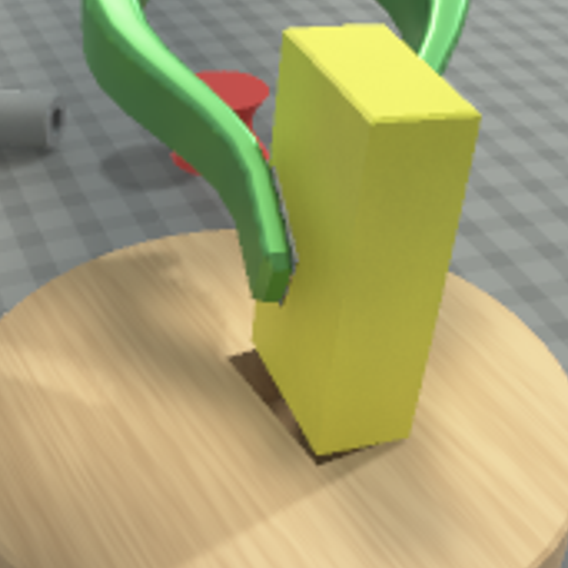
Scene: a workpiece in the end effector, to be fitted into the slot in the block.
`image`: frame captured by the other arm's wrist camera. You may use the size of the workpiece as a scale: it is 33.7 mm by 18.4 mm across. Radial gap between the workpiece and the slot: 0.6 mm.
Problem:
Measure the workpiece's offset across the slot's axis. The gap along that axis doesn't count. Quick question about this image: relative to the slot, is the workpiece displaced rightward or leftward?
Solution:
It's displaced rightward.

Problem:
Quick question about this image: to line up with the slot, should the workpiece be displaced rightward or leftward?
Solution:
It should be displaced leftward.

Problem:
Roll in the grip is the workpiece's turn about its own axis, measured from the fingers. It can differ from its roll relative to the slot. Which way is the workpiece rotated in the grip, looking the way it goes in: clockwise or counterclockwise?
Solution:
counterclockwise

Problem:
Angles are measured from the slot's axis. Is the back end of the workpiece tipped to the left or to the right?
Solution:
right

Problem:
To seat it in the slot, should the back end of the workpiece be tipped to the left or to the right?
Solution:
left

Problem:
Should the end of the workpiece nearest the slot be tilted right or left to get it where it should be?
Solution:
right

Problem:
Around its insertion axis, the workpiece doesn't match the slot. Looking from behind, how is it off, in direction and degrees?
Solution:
Clockwise by 8°
